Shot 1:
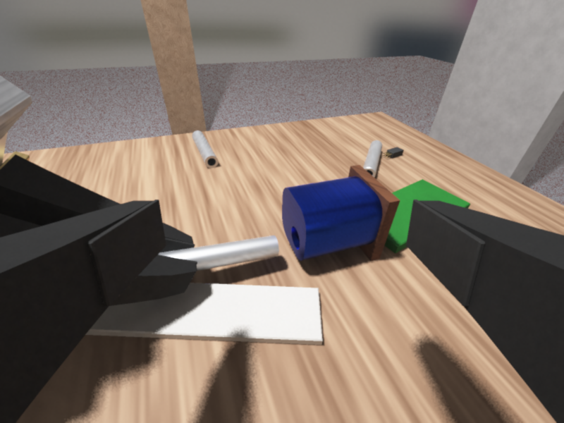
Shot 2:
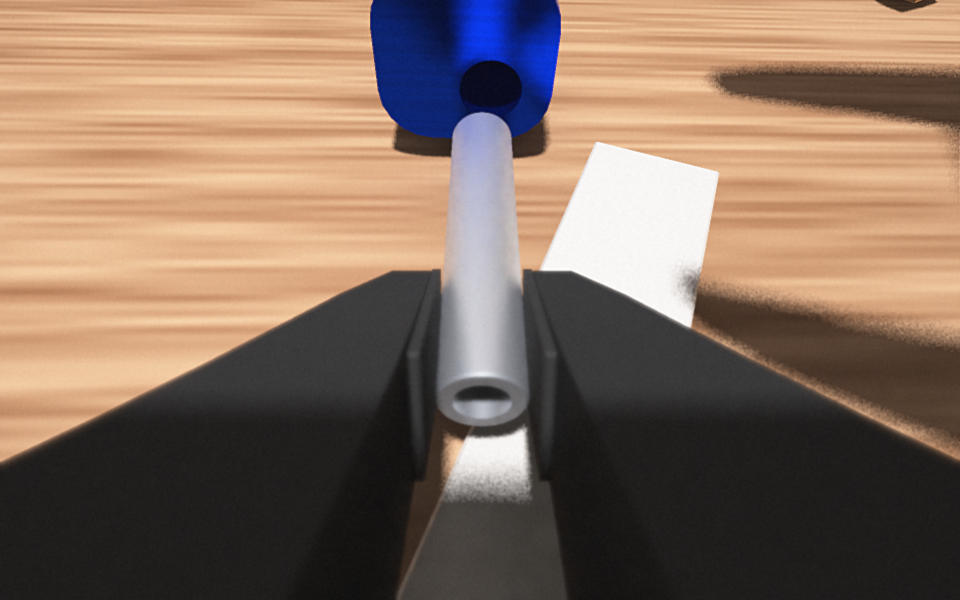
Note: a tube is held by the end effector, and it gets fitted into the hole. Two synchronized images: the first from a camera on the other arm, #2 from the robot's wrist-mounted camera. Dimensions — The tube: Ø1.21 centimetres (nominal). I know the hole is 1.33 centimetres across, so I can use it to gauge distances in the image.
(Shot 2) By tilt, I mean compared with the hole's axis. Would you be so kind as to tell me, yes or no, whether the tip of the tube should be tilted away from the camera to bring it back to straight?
No
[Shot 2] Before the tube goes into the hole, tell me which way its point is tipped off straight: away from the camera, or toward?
Away
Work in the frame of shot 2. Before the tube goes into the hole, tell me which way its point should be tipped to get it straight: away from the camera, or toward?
Toward
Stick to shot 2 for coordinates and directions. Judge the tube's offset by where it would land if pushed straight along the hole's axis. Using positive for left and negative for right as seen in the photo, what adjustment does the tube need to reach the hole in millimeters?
-1.8 mm
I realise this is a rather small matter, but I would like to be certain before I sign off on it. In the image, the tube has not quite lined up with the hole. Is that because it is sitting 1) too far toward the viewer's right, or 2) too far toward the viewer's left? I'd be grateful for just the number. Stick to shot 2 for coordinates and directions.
2
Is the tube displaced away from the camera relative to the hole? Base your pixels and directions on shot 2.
Yes
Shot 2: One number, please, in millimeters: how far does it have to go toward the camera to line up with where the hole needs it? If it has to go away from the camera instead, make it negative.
+4.4 mm
